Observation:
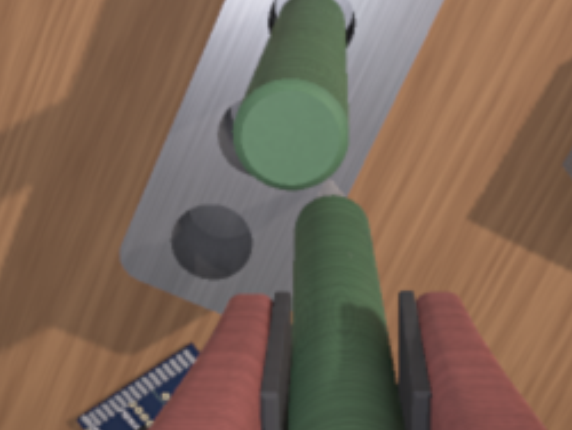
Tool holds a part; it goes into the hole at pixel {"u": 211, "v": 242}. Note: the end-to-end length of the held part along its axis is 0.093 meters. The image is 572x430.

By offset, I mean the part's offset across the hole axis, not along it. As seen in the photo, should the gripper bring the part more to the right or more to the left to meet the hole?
It should bring it more to the left.

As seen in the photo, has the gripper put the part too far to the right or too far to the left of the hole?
It has put it too far to the right.

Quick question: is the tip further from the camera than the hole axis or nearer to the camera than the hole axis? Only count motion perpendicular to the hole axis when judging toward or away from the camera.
nearer

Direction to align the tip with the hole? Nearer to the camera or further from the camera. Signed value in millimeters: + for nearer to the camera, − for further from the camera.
-18

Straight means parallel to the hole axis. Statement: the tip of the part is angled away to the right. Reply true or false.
false

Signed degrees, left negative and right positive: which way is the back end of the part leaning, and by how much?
+2°

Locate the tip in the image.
[328, 184]

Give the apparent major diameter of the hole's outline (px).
82 px

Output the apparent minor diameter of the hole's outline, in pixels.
75 px

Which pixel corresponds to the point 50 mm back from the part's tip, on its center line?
[338, 313]

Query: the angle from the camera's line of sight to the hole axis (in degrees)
24 degrees

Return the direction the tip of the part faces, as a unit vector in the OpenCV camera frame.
[-0.02, -0.27, 0.96]

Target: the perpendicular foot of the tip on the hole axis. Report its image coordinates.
[208, 250]

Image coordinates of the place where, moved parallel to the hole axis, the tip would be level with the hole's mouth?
[329, 177]

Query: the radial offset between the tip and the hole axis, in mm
26 mm
